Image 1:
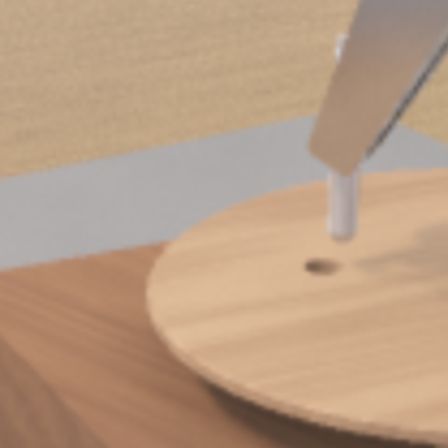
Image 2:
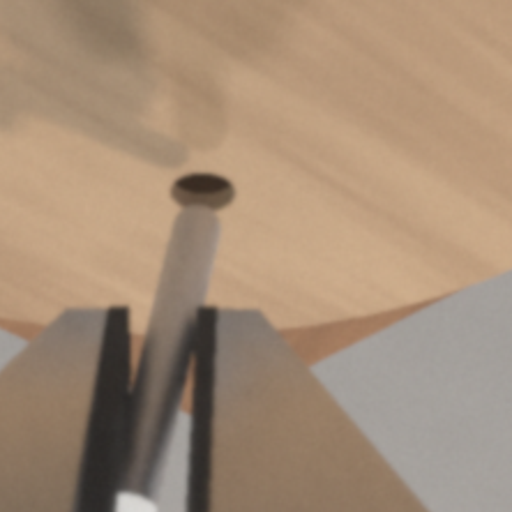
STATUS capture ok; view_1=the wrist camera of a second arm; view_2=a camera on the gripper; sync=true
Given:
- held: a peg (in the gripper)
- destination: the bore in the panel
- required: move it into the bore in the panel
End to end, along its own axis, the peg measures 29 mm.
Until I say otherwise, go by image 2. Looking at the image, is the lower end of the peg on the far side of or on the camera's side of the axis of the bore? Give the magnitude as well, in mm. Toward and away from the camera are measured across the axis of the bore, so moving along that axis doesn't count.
camera's side, 3.0 mm
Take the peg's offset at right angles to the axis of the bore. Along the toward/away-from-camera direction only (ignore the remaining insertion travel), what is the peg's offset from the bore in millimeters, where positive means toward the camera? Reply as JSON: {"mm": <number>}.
{"mm": 3.0}
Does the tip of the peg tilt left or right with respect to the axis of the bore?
right
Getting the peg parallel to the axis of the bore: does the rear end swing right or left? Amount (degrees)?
right, 10.2°
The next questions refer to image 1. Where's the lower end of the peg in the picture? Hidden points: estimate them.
[341, 243]
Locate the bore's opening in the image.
[322, 266]
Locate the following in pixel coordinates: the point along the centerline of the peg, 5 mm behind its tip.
[343, 209]
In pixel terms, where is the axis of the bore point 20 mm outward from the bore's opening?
[321, 135]
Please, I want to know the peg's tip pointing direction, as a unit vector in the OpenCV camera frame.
[-0.08, 0.93, 0.36]
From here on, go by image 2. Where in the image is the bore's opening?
[202, 193]
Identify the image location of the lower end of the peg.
[201, 209]
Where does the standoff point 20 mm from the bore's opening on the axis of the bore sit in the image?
[199, 384]
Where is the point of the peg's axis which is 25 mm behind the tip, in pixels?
[141, 458]
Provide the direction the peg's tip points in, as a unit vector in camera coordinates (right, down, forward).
[0.18, -0.83, 0.53]
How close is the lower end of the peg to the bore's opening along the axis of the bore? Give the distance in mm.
4.0 mm
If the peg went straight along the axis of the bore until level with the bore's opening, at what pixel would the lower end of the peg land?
[202, 173]
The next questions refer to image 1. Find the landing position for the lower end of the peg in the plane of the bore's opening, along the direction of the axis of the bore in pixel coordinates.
[341, 268]
